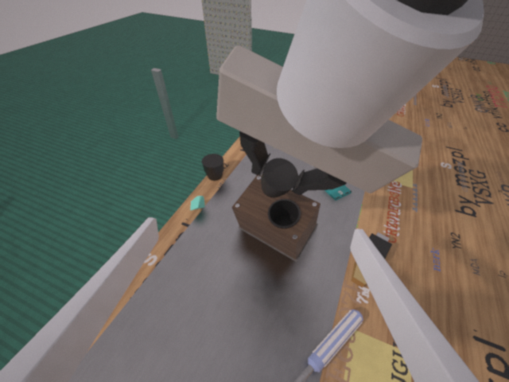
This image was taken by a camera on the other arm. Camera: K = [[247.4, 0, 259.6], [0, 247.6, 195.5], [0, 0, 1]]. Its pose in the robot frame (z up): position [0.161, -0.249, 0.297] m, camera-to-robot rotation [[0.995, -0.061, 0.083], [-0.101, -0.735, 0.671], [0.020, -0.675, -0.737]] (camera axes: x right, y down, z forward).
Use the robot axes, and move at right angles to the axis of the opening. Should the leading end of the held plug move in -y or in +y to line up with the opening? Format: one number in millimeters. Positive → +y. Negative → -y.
-17.0
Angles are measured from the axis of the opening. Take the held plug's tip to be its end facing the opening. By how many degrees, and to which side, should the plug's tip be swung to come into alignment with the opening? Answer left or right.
17.0 degrees, right
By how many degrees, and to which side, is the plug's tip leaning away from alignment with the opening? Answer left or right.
17.0 degrees, left
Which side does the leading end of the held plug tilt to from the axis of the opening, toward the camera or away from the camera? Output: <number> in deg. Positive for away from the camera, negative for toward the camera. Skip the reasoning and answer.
12.4
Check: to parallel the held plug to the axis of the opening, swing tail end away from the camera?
Yes
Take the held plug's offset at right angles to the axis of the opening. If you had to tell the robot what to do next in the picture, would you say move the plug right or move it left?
I'd say move it right.
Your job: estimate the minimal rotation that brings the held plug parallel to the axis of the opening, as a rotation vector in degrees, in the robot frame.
[-13, -16, -5]
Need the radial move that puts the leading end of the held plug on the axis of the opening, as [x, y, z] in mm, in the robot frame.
[9.7, -17.0, -1.6]
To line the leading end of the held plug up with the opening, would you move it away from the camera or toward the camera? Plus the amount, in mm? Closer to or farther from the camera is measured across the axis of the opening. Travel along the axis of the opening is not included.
Toward, 16.3 mm
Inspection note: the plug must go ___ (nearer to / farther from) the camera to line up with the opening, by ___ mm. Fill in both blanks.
Nearer to, 16.3 mm
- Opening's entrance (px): (284, 212)
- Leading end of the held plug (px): (272, 187)
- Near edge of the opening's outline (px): (285, 225)
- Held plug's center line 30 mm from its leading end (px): (279, 175)
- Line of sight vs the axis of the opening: 27.9 degrees
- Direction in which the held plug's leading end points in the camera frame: [-0.20, 0.34, 0.92]
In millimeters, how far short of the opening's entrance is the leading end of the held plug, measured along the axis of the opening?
Unclear at this size: roughly 23 to 53 mm. A closer look would settle it.
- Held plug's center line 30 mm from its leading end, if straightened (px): (270, 170)
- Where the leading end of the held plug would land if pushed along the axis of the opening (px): (274, 201)
